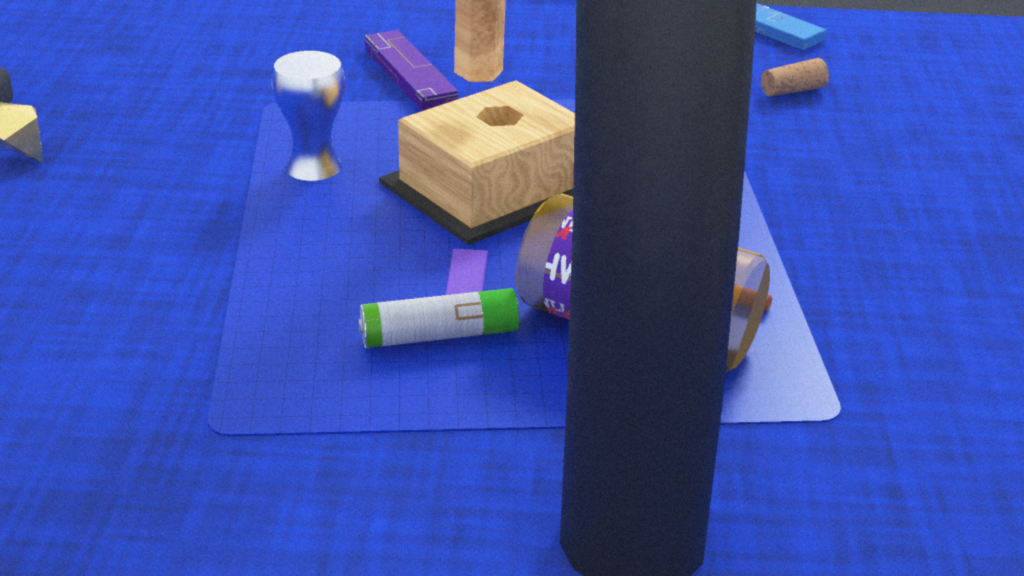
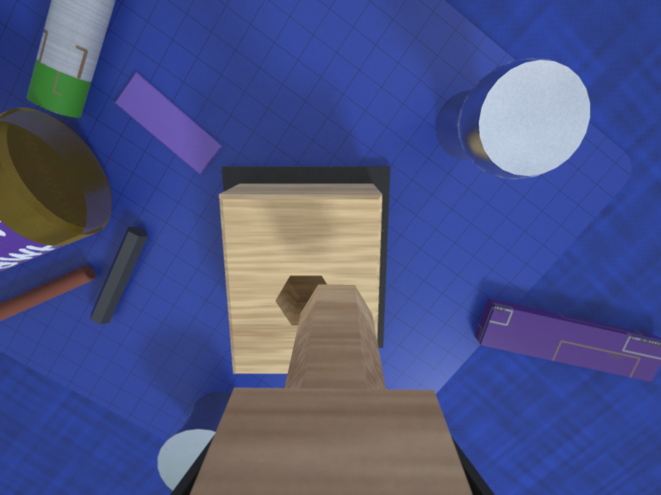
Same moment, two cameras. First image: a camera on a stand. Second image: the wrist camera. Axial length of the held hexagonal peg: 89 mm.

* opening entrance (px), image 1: [499, 116]
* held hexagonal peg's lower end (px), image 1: [478, 73]
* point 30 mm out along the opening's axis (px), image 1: [500, 59]
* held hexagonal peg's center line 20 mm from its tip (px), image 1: [479, 35]
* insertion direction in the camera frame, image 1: [-0.02, 0.83, 0.55]
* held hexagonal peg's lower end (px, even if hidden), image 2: [336, 312]
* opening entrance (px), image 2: [306, 300]
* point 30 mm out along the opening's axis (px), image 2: [300, 340]
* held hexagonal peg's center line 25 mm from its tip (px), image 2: [335, 353]
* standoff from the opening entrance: 19.8 mm
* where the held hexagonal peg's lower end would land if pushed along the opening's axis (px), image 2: [335, 289]
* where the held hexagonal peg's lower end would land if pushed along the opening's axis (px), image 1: [478, 110]
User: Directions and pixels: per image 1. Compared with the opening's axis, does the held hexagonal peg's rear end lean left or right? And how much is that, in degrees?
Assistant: 1° right
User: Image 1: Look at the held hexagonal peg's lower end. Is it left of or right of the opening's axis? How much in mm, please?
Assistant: 10.7 mm left
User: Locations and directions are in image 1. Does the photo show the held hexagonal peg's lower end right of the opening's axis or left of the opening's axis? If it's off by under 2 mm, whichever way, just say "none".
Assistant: left
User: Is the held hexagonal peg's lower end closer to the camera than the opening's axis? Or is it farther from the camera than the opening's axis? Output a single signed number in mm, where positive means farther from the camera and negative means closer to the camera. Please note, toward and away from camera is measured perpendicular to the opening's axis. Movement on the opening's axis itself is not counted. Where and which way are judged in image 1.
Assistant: 6.0
